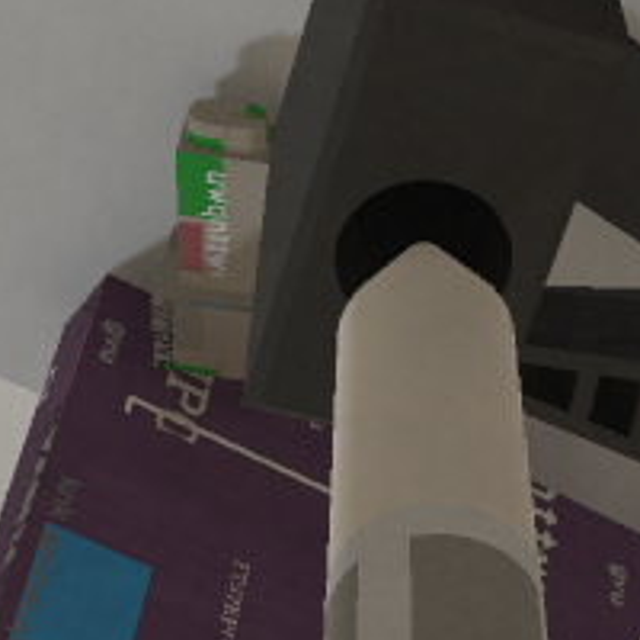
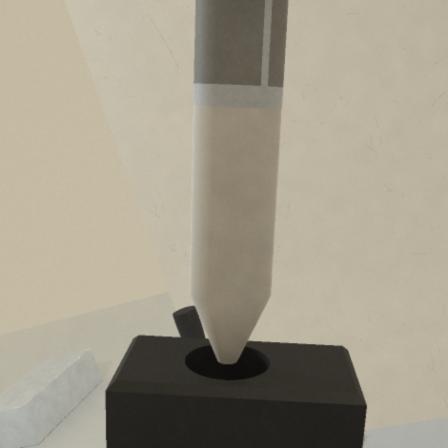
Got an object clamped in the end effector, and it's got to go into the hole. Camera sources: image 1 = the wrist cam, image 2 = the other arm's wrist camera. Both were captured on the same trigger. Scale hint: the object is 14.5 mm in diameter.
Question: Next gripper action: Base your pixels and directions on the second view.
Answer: It's lined up and straight, so guide it straight in.

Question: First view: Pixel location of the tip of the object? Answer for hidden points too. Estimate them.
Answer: (423, 260)

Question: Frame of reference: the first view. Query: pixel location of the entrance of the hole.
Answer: (423, 259)

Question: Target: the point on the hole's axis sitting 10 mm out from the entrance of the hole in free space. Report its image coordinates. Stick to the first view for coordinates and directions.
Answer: (425, 319)

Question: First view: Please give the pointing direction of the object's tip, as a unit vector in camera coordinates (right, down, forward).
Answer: [-0.04, -0.40, 0.92]

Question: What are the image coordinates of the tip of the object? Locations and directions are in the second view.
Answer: (227, 360)

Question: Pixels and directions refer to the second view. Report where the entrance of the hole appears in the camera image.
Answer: (227, 360)

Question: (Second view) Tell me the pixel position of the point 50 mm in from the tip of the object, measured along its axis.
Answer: (238, 74)

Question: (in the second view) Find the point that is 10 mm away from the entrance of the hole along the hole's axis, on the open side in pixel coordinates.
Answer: (229, 309)

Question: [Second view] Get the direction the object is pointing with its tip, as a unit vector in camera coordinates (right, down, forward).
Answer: [-0.04, 0.97, 0.26]

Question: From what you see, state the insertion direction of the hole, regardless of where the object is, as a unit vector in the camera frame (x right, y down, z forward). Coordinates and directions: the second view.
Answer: [-0.04, 0.97, 0.26]

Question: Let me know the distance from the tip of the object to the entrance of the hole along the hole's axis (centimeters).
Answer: 0.01 cm

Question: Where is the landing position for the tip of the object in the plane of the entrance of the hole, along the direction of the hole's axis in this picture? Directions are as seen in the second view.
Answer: (227, 360)

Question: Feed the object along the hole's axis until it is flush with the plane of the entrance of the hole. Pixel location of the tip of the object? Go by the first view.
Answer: (423, 259)
